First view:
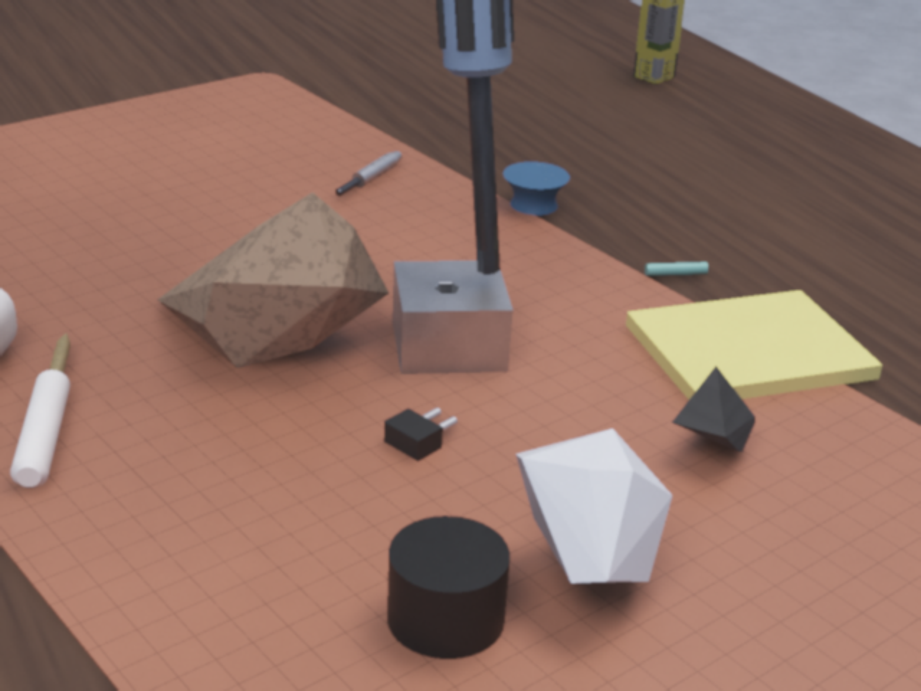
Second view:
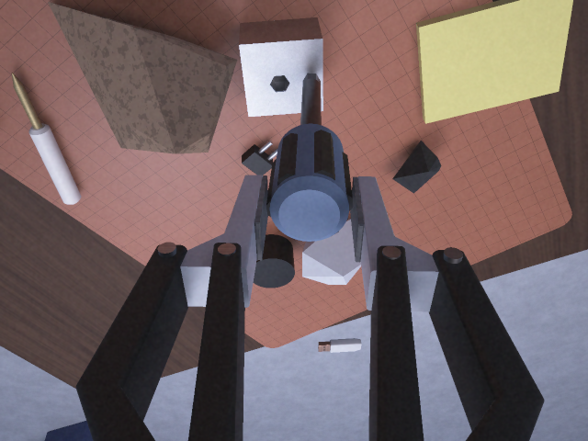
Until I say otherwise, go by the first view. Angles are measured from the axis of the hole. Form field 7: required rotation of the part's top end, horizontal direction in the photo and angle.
Right, 6.3°
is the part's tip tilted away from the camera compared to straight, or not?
no
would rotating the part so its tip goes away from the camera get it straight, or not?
yes
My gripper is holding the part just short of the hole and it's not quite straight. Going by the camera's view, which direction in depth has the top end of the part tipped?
Away from the camera
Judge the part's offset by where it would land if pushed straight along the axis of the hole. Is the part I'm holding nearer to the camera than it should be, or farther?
It's farther than it should be.
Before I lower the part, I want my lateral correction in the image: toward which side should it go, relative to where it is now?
The left.
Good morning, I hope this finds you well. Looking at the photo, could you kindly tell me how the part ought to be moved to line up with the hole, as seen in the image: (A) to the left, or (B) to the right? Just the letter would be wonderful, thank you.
A
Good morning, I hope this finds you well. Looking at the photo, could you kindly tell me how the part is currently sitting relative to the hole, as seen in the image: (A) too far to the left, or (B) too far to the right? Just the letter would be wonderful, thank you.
B
